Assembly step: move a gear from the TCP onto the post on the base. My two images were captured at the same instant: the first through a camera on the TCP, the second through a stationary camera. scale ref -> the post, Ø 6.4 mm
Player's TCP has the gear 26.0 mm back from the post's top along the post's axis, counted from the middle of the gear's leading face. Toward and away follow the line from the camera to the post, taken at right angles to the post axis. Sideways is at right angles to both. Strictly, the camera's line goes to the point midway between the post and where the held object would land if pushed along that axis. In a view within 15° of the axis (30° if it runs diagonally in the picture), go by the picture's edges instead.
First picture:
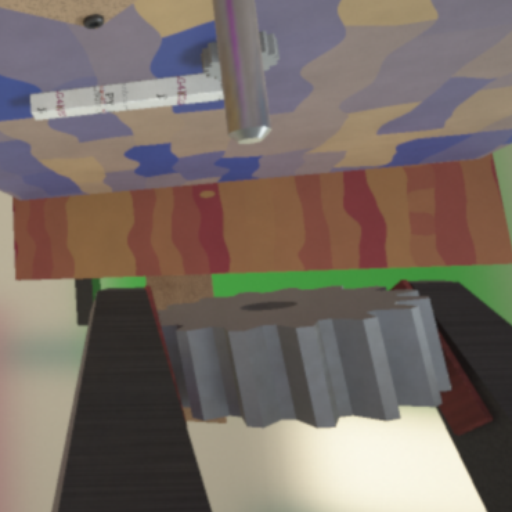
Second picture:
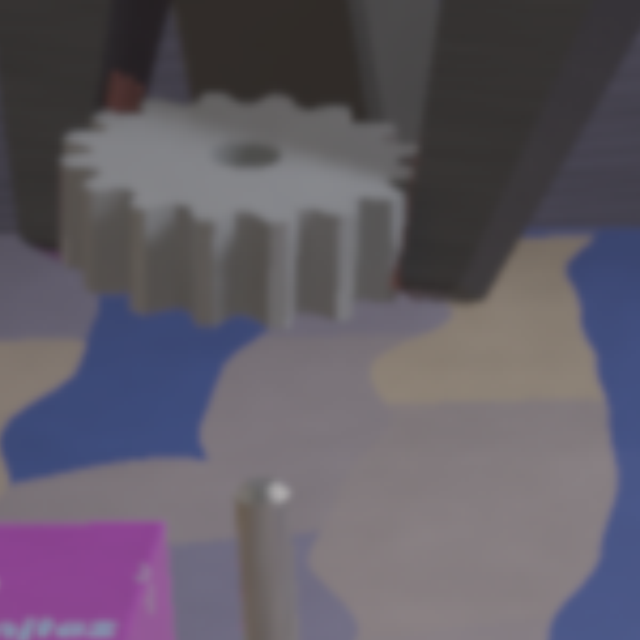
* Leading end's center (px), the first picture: x=268, y=305
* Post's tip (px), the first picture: x=250, y=141
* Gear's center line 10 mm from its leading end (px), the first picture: x=281, y=372
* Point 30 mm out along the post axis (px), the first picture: x=274, y=333
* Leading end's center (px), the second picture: x=243, y=257
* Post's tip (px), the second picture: x=260, y=482
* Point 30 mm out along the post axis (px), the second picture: x=244, y=219
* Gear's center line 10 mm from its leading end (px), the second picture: x=244, y=170
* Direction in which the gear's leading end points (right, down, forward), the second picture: [-0.07, 0.87, 0.48]
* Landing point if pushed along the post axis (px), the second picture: x=257, y=484
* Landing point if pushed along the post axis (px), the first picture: x=248, y=142
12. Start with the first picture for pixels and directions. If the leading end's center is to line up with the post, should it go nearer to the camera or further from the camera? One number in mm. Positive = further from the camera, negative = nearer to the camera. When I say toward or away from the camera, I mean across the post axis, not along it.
-1
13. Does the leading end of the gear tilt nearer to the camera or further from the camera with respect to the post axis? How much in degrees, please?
Nearer, 6.9°
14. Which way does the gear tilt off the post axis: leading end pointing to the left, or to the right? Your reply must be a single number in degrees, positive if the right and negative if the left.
-4.5
